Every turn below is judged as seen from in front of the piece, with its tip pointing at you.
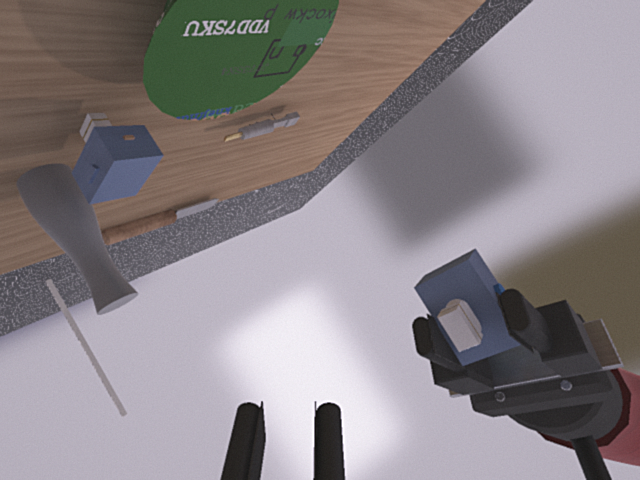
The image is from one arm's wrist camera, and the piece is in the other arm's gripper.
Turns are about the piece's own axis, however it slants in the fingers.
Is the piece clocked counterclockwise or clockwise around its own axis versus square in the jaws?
Counterclockwise

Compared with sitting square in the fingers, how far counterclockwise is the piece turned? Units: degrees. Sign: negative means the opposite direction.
7

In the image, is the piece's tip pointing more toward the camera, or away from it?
Toward
